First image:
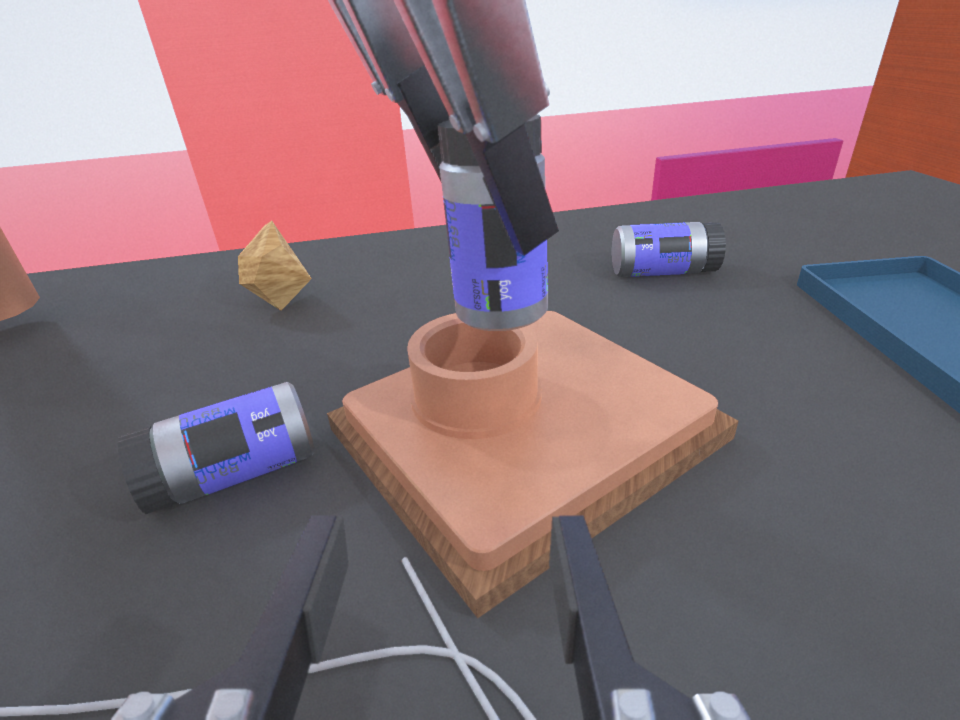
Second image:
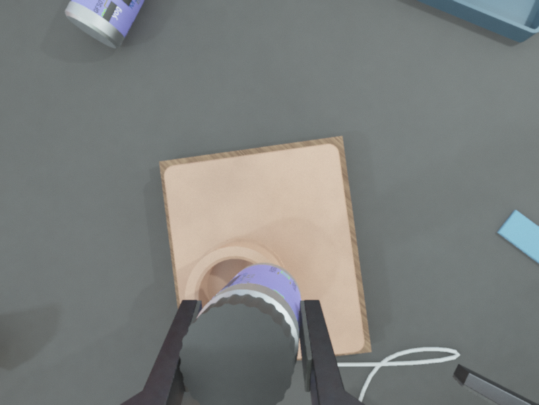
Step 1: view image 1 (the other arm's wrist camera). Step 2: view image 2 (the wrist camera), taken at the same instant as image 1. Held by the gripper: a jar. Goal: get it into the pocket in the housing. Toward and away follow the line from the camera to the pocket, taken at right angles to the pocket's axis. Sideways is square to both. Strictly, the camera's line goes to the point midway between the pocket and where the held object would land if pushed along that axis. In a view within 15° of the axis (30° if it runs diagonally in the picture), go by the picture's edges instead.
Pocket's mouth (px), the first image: (472, 342)
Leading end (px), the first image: (502, 312)
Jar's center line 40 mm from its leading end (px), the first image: (495, 218)
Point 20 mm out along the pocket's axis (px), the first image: (469, 303)
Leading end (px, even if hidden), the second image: (265, 298)
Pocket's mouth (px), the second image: (235, 297)
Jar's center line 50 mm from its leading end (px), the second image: (249, 332)
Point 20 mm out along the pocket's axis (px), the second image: (229, 307)
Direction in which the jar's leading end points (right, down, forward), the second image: [0.11, 0.01, 0.99]
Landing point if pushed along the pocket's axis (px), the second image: (267, 288)
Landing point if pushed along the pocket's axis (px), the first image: (503, 357)

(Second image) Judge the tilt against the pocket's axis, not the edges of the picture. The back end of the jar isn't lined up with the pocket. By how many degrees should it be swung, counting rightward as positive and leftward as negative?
+3.6°

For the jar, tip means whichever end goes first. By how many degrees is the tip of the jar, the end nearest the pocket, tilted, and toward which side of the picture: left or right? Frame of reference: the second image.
3.6° to the right

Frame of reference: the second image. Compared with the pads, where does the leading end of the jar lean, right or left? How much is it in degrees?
Right, 6.3°

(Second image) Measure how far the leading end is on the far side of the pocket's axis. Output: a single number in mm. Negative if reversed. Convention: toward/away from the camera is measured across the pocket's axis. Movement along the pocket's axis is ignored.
-12.2

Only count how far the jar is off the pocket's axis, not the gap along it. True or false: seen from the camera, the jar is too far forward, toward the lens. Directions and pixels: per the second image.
True

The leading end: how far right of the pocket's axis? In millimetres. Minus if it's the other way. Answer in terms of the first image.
13.8

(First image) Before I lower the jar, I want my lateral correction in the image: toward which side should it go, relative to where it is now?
The left.
